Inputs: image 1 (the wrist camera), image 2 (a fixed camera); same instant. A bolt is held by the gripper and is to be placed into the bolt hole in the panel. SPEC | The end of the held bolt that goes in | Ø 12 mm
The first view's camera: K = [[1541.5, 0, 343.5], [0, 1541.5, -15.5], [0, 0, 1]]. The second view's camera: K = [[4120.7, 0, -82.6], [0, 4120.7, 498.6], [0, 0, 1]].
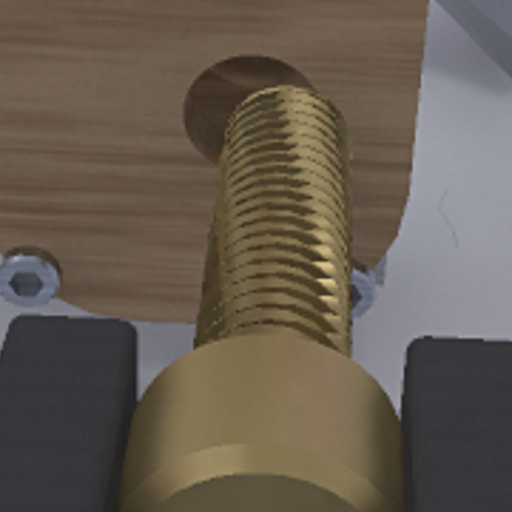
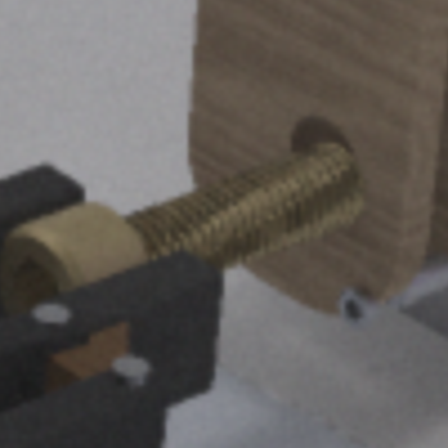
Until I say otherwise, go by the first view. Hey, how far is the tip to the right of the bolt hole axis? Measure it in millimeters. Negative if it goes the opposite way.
3.4
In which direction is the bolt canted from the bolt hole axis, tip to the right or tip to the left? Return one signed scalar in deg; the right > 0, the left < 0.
1.4
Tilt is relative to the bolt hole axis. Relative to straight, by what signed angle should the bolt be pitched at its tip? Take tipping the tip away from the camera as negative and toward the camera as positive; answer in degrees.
+2.1°
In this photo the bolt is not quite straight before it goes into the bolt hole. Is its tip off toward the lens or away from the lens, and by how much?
Away from the lens, 2.1°
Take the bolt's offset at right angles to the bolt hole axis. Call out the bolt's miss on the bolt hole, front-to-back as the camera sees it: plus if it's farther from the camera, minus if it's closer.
+2.1 mm
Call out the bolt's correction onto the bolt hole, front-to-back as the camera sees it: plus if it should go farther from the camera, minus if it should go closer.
-2.1 mm
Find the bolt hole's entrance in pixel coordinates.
(252, 115)
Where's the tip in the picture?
(287, 138)
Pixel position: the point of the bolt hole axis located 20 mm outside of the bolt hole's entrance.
(244, 243)
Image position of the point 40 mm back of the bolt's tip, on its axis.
(267, 425)
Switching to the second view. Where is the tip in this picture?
(337, 182)
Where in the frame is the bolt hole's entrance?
(323, 159)
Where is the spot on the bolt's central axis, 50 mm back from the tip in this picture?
(60, 287)
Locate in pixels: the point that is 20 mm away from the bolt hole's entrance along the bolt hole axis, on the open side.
(218, 205)
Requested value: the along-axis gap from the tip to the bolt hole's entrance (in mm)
0.4 mm
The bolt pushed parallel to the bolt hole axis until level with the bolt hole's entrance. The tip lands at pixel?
(339, 181)
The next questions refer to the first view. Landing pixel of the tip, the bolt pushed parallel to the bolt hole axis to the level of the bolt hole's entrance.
(287, 136)
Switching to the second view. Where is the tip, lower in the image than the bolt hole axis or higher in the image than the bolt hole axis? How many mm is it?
lower, 3.8 mm
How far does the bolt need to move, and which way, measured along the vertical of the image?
3.8 mm toward the top
